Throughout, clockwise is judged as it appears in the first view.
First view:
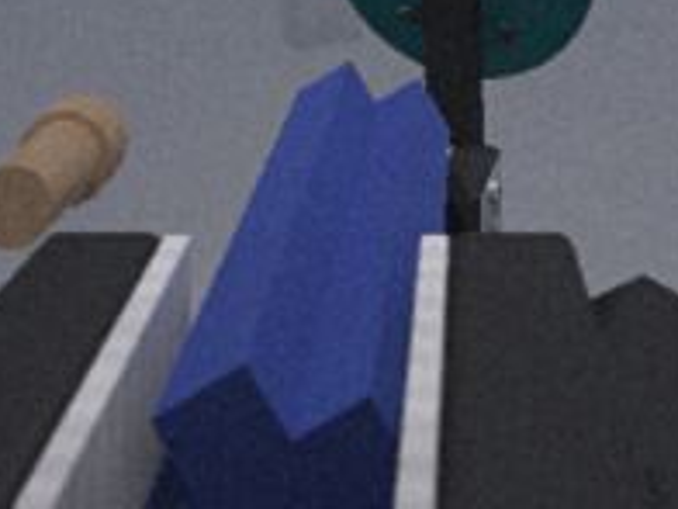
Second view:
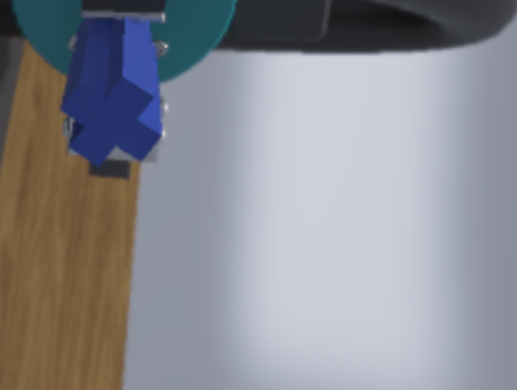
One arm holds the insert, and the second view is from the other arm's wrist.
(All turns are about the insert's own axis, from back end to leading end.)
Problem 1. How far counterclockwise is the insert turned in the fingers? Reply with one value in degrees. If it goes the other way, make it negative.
30.8
